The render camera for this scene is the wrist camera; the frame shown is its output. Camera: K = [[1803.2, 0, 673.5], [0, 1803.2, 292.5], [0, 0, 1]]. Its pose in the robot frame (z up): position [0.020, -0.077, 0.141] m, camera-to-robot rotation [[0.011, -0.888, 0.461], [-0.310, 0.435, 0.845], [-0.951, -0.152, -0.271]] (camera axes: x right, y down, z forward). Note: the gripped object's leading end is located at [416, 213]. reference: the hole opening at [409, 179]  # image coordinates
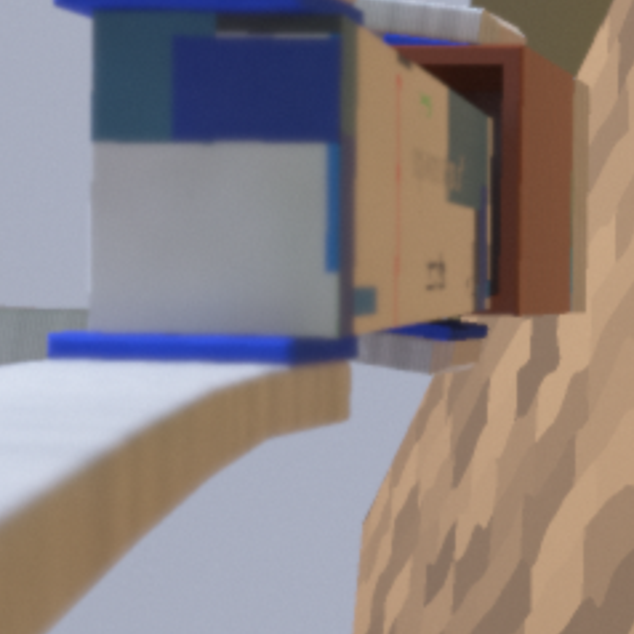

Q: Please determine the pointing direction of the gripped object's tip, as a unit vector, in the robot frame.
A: [0.47, 0.83, -0.28]
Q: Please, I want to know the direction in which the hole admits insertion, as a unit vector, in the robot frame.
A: [0.46, 0.80, -0.39]
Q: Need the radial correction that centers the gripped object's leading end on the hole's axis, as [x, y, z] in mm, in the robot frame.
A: [3.8, -1.1, 2.2]
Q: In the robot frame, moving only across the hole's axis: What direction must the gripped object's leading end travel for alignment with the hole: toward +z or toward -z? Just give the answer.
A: +z
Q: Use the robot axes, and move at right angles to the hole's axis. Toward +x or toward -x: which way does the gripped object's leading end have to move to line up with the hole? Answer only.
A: +x
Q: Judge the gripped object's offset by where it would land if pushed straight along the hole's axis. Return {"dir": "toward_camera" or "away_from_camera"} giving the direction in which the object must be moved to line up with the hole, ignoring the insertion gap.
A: {"dir": "away_from_camera"}
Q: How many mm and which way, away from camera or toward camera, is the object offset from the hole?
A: 3 mm toward the camera.
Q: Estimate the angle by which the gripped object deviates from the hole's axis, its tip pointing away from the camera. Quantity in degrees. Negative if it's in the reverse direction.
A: 7
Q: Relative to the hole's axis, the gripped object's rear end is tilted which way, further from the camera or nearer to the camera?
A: nearer
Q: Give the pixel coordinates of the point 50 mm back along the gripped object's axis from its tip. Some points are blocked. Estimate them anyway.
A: [327, 195]
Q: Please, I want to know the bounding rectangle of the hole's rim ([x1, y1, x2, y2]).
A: [316, 63, 503, 296]
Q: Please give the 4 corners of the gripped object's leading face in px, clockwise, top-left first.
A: [344, 116], [491, 119], [488, 309], [341, 306]
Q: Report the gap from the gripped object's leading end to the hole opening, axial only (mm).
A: 3 mm
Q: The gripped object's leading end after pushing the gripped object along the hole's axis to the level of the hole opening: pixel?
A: [423, 214]
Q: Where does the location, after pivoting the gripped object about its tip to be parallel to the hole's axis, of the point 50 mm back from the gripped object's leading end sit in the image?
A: [262, 188]
